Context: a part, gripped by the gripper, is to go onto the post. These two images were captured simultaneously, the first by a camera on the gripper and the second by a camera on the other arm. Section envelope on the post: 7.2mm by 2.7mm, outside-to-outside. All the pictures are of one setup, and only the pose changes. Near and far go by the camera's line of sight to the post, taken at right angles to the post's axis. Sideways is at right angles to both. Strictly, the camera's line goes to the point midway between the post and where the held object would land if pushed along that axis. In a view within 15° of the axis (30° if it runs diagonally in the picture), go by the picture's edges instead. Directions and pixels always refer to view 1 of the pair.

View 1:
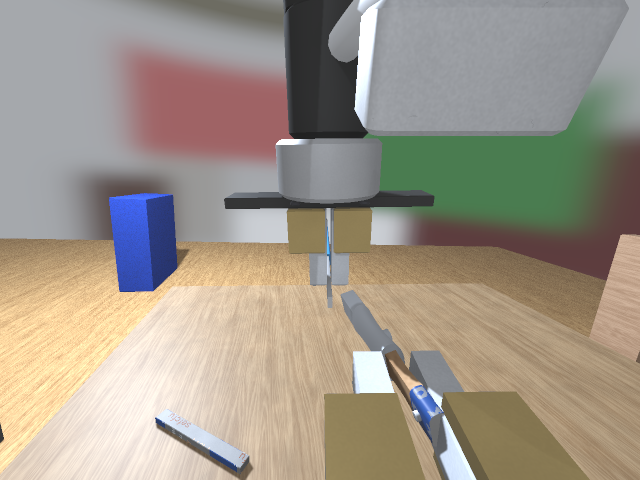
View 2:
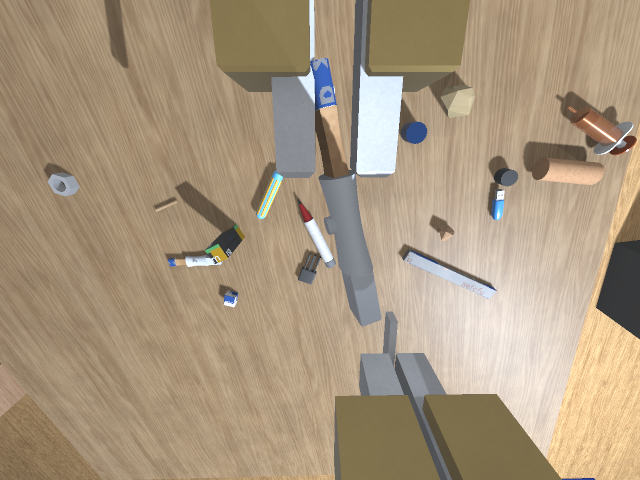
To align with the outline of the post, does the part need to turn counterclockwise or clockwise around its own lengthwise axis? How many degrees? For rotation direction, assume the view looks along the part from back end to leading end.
Clockwise, 13°
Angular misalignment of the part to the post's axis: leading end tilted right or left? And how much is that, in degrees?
Left, 14°
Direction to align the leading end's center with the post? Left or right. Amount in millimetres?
Left, 10.6 mm
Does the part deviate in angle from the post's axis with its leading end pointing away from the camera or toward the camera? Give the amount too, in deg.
Away, 4°
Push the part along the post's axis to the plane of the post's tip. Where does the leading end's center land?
[348, 298]
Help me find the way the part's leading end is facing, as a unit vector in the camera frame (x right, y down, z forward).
[-0.23, -0.26, 0.94]

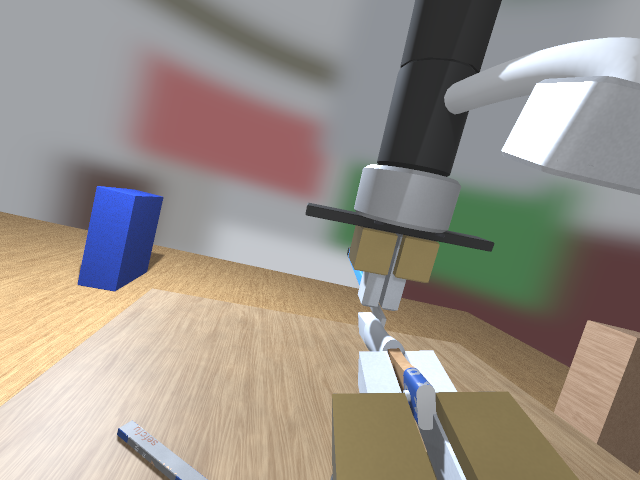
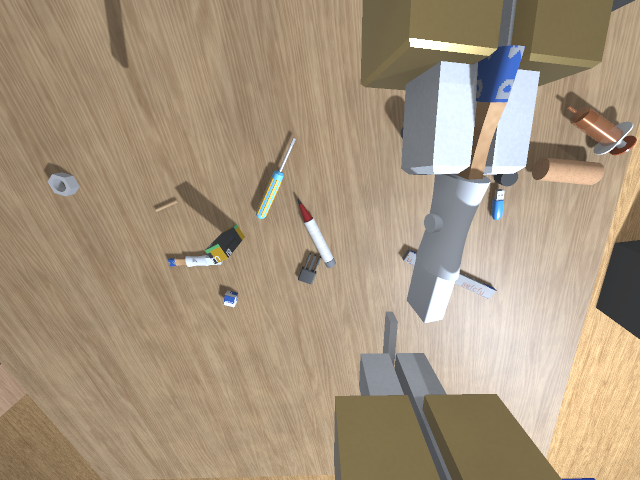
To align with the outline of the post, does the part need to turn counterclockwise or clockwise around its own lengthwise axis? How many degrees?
Clockwise, 14°
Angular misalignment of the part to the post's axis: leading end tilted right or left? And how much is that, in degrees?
Left, 7°
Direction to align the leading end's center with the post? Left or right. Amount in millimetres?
Right, 9.1 mm
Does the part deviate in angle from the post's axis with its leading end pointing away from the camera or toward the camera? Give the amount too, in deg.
Away, 12°
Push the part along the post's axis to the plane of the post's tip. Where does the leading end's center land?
[364, 319]
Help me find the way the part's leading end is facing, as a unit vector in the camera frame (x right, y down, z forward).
[-0.05, 0.01, 1.00]

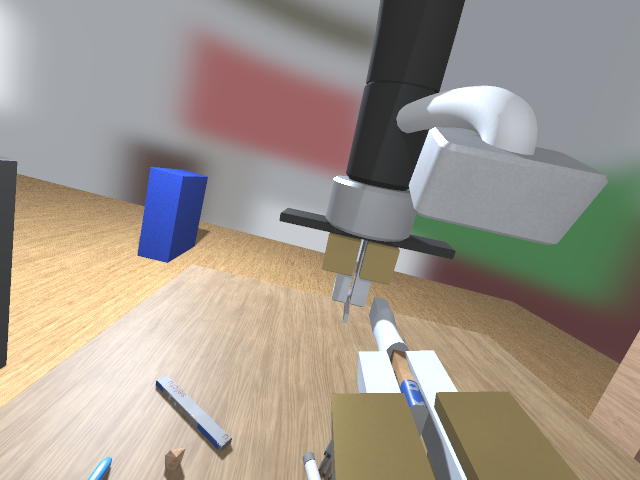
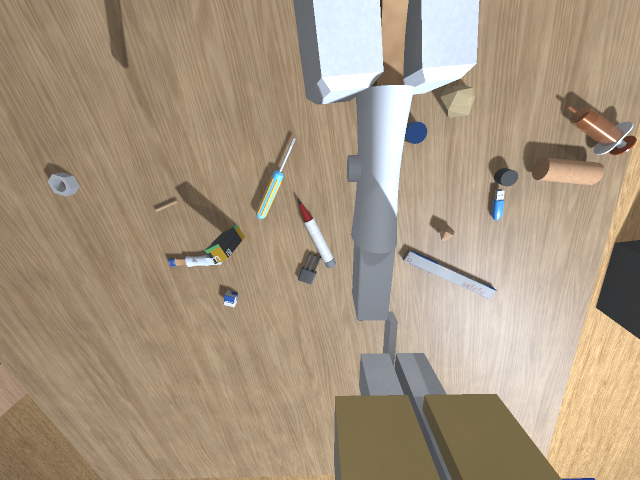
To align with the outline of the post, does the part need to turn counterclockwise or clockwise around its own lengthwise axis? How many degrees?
Counterclockwise, 1°
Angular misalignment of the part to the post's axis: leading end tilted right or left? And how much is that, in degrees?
Left, 3°
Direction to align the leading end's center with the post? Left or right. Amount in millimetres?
Left, 19.5 mm
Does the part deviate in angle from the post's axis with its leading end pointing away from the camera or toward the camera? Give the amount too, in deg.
Away, 8°
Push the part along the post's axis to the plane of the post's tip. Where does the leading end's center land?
[375, 292]
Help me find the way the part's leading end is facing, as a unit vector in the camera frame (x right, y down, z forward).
[0.08, -0.17, 0.98]

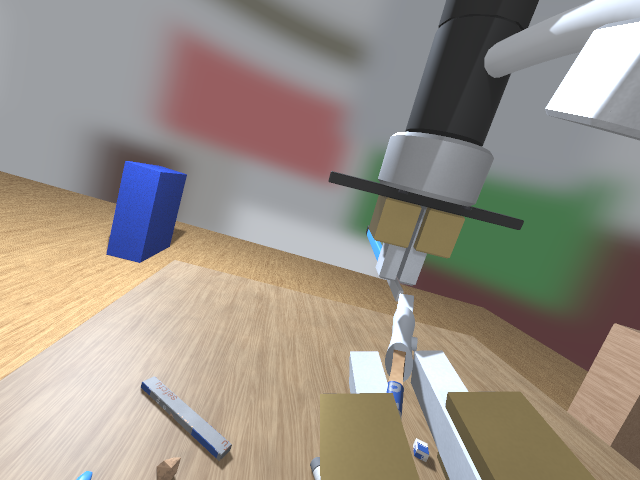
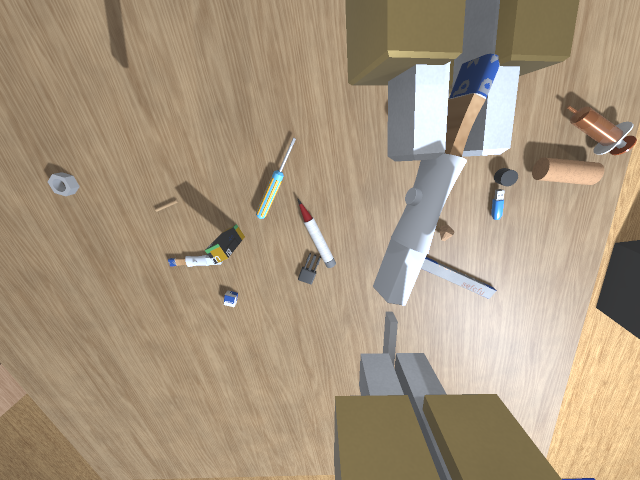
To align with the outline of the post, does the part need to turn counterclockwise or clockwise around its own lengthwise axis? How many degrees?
Clockwise, 14°
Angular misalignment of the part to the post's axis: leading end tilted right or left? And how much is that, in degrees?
Right, 14°
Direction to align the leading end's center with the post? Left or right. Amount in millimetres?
Left, 1.3 mm
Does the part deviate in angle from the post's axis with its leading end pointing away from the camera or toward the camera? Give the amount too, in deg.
Away, 10°
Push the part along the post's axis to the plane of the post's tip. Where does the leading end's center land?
[402, 297]
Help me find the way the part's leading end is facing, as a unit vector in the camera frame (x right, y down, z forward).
[0.35, -0.22, 0.91]

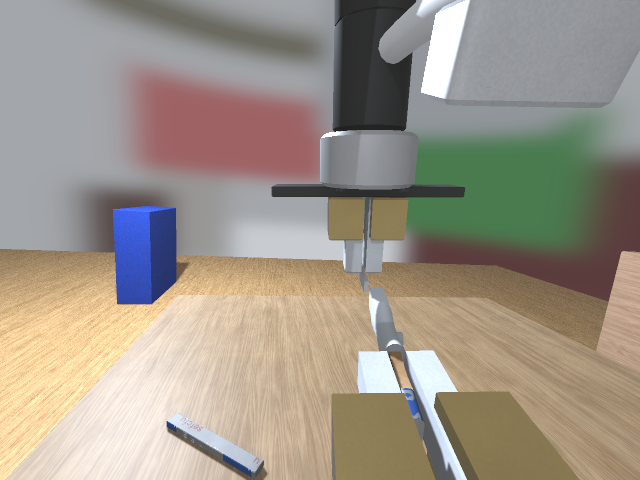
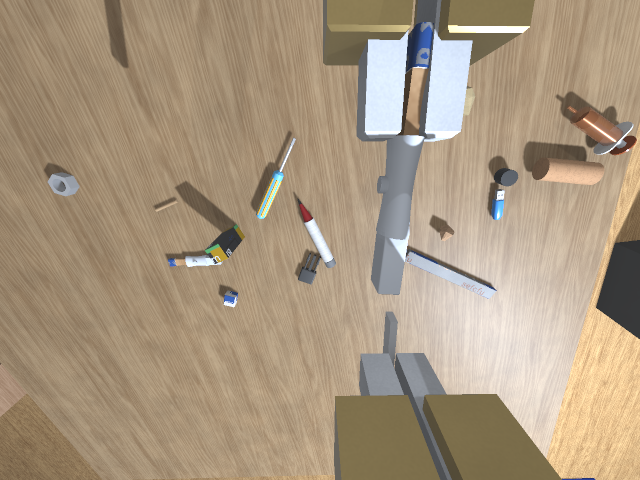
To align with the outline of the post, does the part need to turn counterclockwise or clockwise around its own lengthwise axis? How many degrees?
Clockwise, 1°
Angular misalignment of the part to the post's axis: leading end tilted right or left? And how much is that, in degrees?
Right, 4°
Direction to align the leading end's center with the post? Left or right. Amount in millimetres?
Left, 3.1 mm
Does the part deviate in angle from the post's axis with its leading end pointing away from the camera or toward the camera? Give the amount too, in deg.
Away, 1°
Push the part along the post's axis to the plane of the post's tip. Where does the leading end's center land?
[371, 287]
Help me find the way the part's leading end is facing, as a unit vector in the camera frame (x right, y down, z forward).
[0.06, -0.30, 0.95]
